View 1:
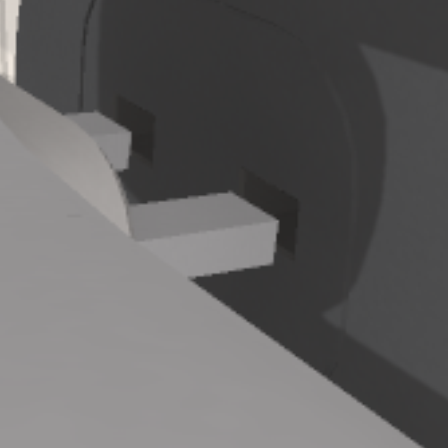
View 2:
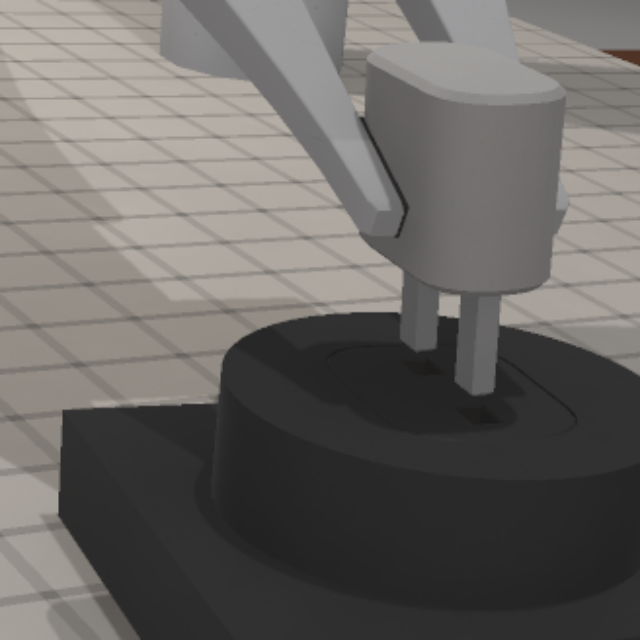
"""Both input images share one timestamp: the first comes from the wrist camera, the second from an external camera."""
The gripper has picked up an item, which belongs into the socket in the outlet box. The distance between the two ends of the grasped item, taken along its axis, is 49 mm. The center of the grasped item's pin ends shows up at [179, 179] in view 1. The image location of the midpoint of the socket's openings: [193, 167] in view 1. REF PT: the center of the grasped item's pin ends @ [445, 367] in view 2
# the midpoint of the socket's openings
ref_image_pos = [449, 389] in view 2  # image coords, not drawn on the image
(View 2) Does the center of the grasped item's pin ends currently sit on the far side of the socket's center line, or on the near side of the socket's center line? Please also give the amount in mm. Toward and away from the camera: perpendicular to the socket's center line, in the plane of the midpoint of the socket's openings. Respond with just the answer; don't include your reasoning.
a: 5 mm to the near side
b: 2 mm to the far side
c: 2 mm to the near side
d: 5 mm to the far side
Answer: b
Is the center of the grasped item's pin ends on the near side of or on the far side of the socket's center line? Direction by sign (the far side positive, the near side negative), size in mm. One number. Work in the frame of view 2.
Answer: 2
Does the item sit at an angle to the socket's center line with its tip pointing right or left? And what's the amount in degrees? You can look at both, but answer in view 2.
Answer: right, 4 degrees
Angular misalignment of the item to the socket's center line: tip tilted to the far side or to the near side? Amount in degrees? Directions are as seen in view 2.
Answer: far side, 1 degree
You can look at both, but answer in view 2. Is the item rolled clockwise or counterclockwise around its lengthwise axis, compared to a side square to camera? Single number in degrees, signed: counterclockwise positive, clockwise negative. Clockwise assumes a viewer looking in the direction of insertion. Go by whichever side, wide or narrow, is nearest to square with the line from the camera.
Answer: 27
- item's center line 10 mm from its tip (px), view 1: [91, 190]
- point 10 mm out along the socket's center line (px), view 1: [106, 183]
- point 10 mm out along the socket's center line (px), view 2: [457, 332]
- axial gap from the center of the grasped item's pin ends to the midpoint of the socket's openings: 3 mm
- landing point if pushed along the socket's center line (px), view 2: [442, 385]
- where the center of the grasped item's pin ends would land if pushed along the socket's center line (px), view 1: [207, 174]
